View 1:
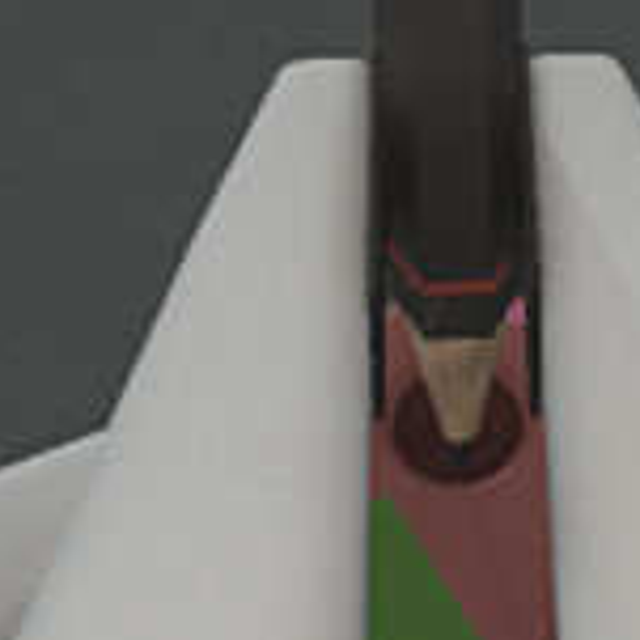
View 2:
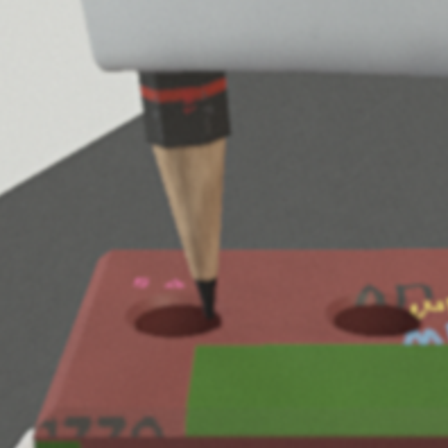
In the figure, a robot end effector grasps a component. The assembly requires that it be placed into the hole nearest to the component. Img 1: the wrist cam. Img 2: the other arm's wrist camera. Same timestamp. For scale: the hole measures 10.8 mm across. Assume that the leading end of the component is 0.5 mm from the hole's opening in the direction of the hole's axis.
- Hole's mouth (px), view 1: [457, 417]
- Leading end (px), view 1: [461, 467]
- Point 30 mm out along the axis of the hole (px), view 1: [453, 204]
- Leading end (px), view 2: [210, 318]
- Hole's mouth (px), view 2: [177, 314]
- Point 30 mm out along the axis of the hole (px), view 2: [167, 70]
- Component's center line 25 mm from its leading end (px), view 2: [186, 113]
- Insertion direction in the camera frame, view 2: [0.01, 0.91, 0.41]
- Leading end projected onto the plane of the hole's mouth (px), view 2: [210, 322]
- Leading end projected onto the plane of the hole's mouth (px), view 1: [461, 470]

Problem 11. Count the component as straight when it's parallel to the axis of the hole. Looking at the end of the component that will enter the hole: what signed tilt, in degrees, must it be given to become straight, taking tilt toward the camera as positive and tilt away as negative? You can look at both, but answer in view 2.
-3°

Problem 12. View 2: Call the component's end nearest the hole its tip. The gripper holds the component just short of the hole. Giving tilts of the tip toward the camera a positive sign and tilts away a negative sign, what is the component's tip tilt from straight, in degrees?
+3°

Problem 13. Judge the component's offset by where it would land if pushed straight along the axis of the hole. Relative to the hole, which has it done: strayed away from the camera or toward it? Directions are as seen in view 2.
toward

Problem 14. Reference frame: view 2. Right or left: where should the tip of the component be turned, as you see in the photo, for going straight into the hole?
left

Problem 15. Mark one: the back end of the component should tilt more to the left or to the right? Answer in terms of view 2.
right

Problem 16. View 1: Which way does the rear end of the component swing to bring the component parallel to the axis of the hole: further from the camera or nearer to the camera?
Nearer
